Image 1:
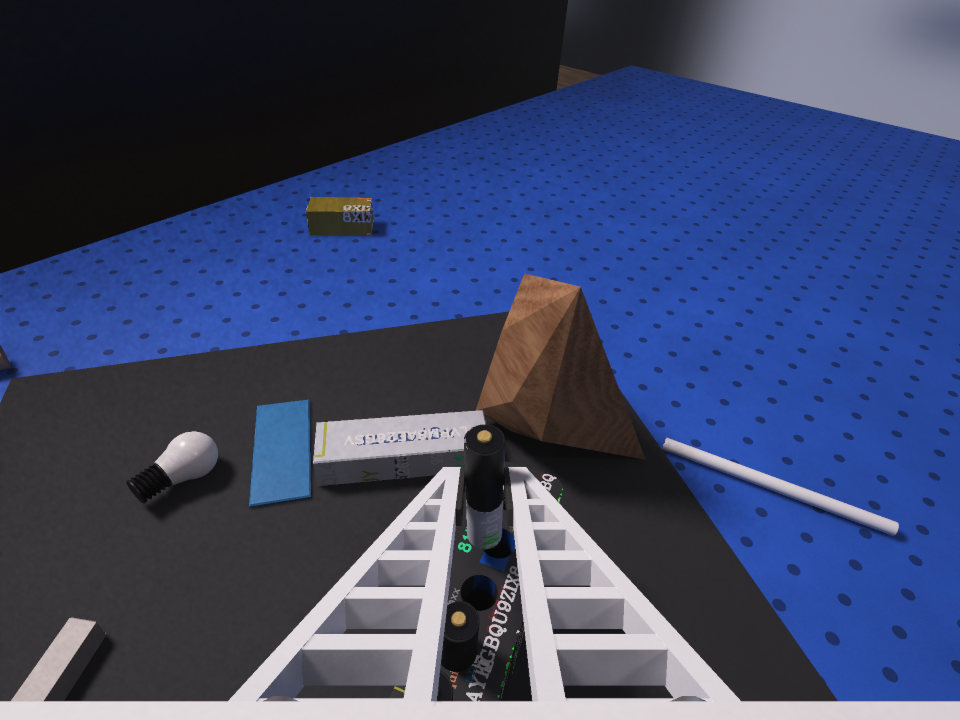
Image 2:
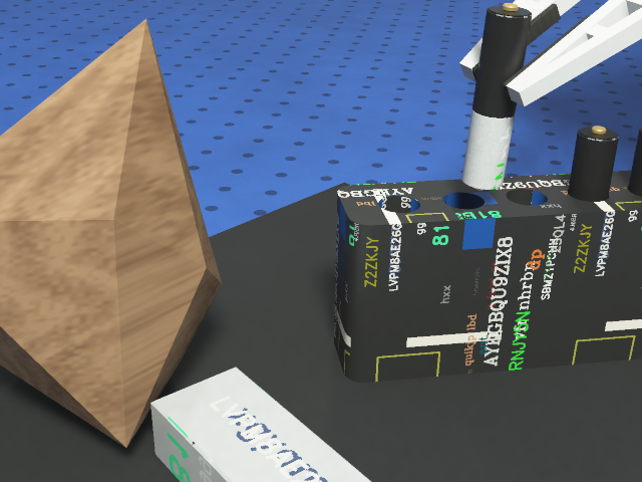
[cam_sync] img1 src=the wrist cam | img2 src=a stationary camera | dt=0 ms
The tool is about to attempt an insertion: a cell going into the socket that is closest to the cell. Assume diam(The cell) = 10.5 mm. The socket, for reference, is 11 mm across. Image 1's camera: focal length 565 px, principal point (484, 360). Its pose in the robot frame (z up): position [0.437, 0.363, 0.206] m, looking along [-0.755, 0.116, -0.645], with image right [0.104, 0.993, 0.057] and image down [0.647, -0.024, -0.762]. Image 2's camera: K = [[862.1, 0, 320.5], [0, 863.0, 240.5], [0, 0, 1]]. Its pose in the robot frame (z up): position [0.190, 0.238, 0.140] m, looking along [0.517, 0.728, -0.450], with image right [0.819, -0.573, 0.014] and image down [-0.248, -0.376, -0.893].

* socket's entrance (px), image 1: (498, 542)
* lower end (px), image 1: (484, 534)
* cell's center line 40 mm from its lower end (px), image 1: (484, 448)
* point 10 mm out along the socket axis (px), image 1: (500, 524)
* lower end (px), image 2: (482, 182)
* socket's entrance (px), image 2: (463, 200)
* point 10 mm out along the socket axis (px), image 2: (467, 165)
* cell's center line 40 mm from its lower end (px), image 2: (506, 27)
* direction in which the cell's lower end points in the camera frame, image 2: [-0.06, 0.87, 0.49]
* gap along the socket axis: 6.8 mm
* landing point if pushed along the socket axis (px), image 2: (479, 206)
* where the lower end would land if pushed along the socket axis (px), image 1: (483, 546)
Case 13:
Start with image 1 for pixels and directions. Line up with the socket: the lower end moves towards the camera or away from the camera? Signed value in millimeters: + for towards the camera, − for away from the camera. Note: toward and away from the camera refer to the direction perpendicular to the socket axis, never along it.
-2.1
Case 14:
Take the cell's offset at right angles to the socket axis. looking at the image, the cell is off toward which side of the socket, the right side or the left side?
the left side
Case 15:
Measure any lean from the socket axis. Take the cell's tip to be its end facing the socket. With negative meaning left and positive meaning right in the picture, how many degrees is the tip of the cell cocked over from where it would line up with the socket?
3°
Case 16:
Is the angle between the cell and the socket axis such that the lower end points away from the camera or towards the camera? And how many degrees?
away, 1 degree
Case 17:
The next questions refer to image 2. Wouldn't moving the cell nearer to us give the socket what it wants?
No
